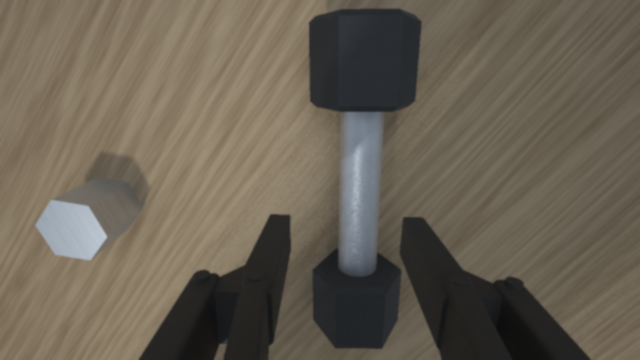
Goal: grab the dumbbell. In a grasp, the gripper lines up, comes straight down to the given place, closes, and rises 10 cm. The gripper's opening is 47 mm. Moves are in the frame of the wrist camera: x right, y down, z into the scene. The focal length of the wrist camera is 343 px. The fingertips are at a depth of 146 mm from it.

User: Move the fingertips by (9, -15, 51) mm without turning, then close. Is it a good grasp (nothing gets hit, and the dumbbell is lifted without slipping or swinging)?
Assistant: No

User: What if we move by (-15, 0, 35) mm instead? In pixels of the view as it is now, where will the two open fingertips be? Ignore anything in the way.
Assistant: (267, 223) and (356, 225)

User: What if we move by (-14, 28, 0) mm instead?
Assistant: (258, 299) and (368, 302)

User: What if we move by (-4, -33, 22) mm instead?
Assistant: (287, 158) and (382, 160)

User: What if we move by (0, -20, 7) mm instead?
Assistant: (292, 185) and (397, 187)
